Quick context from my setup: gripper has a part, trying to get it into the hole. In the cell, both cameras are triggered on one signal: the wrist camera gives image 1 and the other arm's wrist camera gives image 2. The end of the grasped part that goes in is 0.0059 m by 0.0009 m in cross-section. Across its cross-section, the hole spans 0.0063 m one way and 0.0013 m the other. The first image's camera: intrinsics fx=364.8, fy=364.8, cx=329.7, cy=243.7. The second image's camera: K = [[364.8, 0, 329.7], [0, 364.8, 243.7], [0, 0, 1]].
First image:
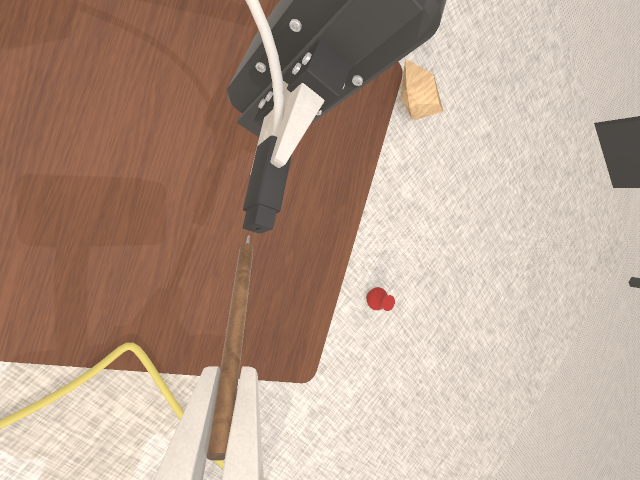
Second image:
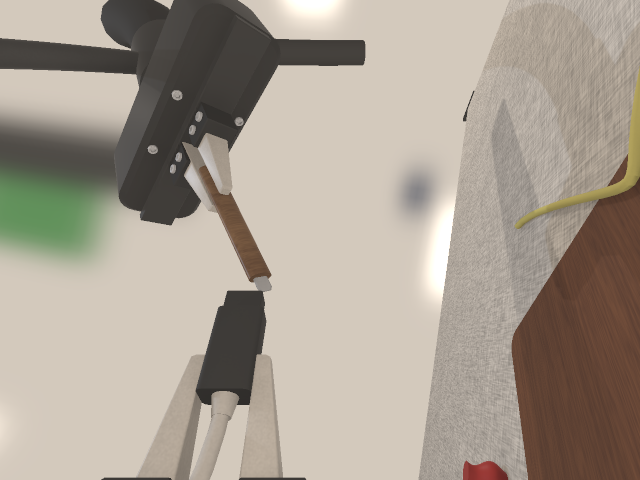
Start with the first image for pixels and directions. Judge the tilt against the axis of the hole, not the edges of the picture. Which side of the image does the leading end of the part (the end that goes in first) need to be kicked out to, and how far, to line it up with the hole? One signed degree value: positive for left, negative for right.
-4°
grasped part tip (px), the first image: (247, 237)
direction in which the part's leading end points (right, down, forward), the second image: [0.46, 0.68, -0.57]
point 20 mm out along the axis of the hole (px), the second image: (254, 259)
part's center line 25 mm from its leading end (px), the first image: (241, 287)
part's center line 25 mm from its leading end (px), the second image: (245, 245)
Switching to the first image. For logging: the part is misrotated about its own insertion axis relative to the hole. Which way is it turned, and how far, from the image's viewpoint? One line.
counterclockwise 17 degrees
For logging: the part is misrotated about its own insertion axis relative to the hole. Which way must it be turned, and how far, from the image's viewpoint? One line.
clockwise 17 degrees
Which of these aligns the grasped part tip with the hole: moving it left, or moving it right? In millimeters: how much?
2.9 mm right
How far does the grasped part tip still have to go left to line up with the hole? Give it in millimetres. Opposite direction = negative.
-2.9
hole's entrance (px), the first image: (257, 228)
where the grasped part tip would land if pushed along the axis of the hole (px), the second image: (265, 297)
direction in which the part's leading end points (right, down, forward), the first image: [-0.04, -0.76, 0.65]
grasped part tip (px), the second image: (266, 290)
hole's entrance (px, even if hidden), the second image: (246, 297)
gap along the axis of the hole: 3.0 mm
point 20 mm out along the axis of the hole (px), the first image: (246, 276)
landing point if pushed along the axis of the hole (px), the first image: (249, 231)
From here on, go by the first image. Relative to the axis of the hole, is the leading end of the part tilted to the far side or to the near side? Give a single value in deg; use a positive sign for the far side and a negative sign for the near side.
28
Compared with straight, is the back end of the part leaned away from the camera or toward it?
Toward the camera
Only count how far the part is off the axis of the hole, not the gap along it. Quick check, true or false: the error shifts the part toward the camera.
False
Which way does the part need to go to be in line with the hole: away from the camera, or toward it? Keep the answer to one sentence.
It needs to go toward the camera.
